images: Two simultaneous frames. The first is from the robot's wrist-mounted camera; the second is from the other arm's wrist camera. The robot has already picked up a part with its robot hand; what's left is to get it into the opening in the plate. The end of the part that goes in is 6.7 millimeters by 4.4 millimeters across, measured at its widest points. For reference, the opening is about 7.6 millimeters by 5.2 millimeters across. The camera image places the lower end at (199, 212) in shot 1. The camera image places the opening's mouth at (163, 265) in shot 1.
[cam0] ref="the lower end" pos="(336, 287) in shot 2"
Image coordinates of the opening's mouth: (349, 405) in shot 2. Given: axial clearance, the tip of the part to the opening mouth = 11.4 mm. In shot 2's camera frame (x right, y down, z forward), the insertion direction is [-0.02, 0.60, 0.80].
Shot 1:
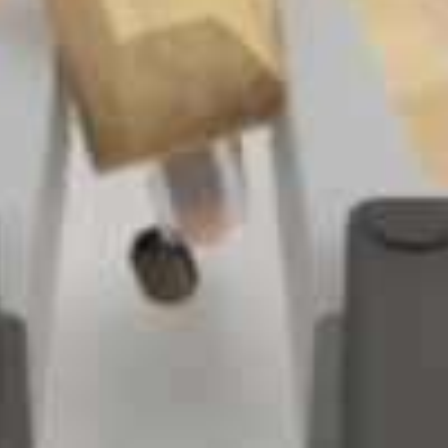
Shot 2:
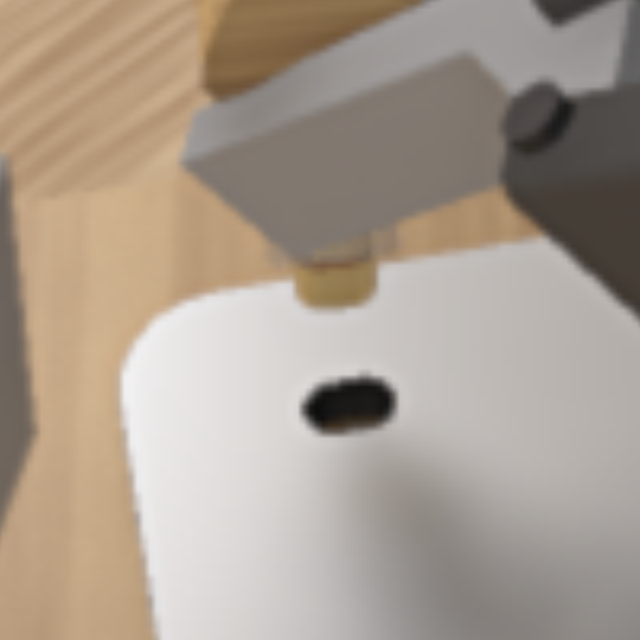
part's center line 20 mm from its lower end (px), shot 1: (181, 127)
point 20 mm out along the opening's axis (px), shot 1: (163, 186)
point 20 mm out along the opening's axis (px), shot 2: (332, 250)
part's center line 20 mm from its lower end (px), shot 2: (322, 138)
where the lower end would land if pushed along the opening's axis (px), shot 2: (345, 374)
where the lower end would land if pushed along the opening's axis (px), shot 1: (197, 255)
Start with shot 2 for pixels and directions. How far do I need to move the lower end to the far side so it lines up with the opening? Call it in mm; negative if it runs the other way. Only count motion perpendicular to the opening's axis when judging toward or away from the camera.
-3
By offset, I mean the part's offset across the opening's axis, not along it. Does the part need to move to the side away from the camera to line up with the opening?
No
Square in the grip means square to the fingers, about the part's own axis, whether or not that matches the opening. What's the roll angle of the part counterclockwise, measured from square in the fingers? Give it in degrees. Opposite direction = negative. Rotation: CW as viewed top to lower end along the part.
+16
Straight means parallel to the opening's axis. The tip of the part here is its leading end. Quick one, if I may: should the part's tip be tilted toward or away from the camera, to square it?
Toward
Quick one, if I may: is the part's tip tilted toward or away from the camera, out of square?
Away
